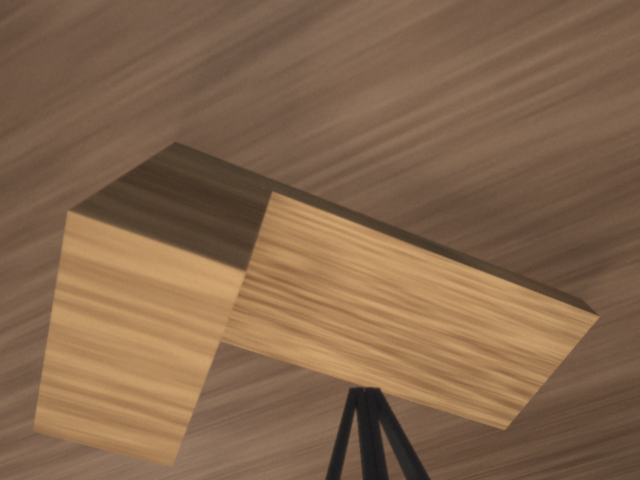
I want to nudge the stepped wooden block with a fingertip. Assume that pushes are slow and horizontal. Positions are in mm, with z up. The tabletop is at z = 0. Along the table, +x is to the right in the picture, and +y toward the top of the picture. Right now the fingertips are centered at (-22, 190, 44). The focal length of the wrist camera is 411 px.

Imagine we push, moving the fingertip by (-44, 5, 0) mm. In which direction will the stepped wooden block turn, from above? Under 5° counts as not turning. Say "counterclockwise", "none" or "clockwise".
none
